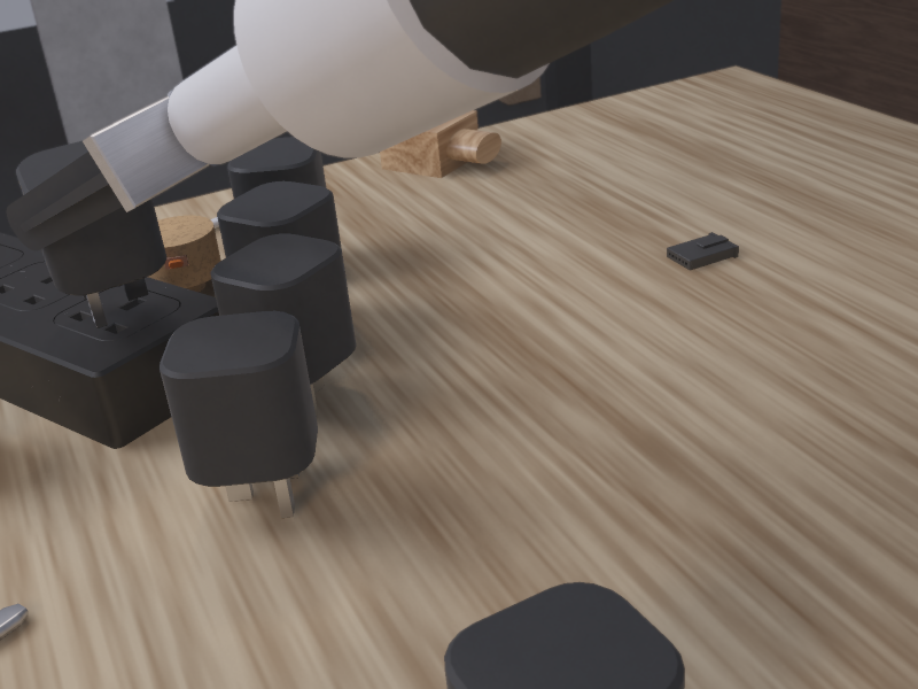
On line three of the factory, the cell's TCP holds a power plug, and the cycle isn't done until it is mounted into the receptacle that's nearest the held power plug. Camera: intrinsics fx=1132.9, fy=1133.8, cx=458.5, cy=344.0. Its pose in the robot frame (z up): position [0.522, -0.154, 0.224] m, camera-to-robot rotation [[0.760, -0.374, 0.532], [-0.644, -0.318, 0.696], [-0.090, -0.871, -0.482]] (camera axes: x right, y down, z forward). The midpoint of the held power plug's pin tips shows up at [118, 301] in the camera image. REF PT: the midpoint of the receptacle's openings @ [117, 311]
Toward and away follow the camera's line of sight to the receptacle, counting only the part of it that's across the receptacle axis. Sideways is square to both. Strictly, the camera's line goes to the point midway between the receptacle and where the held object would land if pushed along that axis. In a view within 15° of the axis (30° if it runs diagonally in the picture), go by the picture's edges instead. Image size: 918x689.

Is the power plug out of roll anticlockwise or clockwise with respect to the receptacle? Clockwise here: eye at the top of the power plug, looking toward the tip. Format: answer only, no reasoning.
Clockwise

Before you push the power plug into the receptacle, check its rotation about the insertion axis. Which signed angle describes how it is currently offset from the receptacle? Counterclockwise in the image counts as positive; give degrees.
-26.7°

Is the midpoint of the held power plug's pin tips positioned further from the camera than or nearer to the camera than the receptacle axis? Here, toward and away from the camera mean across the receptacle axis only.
Nearer

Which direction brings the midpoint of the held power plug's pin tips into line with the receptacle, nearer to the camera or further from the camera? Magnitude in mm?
2.6 mm further

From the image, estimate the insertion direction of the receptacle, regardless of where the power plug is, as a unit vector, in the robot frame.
[0.00, 0.00, -1.00]

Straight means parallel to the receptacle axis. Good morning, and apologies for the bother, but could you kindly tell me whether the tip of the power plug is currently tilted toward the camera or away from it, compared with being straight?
Away

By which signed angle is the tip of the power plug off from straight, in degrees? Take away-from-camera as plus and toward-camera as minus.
+8.4°

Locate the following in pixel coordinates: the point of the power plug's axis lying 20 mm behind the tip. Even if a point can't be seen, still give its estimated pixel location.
[106, 258]

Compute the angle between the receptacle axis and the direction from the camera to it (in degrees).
65.7

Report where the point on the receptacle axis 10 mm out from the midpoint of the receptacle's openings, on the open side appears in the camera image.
[111, 289]

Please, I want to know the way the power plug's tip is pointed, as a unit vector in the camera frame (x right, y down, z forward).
[0.06, 0.79, 0.60]

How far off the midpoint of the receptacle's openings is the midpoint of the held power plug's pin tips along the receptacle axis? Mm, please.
5.1 mm

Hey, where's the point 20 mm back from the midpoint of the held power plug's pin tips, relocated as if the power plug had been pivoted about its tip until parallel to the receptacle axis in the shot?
[106, 255]

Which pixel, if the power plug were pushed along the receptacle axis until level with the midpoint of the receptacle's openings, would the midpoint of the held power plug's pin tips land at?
[121, 313]

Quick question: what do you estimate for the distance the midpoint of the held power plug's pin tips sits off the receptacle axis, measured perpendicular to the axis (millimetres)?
3.0
